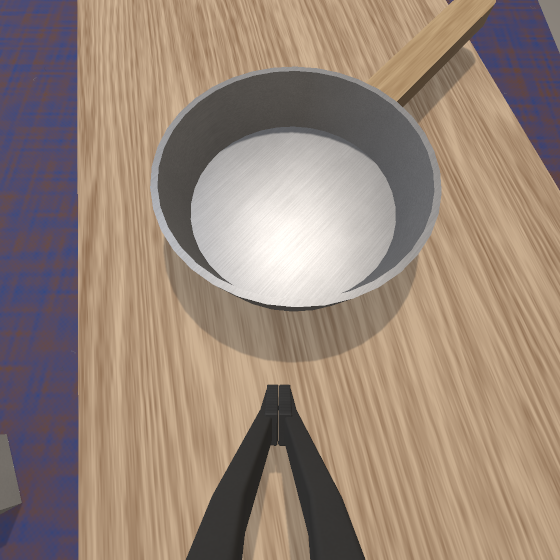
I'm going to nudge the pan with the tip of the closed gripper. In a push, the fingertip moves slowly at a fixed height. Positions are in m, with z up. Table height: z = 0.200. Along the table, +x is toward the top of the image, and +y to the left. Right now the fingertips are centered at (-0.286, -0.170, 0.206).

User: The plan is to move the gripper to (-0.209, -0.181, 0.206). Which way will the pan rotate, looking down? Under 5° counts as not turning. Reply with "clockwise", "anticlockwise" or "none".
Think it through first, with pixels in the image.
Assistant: The push goes from (278, 398) to (297, 250).
In the image, it goes mostly up.
The center of mass is at (305, 185). Projected to the push's height, it's at (304, 192).
The push's line passes through the center of mass.
Pushing up, through the center of mass, slides it with almost no turn.
Answer: none

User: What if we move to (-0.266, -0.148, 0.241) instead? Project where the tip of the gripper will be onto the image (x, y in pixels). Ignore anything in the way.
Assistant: (222, 340)
